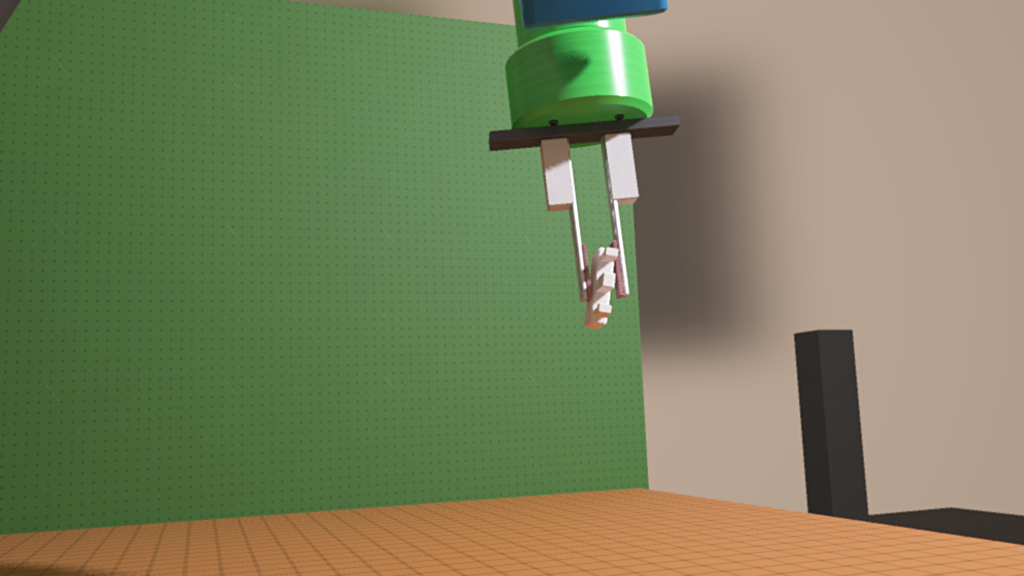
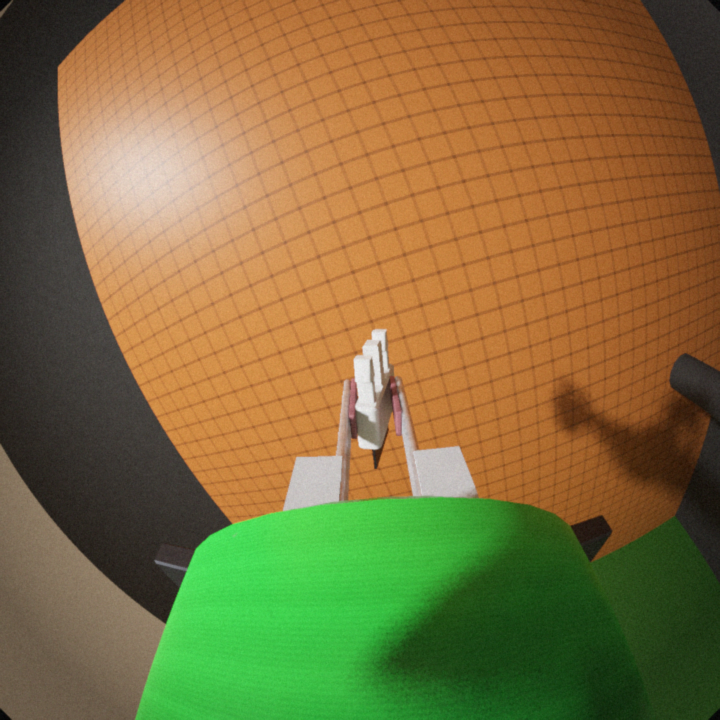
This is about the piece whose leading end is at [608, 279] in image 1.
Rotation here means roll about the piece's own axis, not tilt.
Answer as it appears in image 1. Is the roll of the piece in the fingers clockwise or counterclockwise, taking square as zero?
clockwise
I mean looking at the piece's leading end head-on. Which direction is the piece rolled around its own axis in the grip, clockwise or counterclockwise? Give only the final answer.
clockwise
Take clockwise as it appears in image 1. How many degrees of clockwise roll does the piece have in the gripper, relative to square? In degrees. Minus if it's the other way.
14
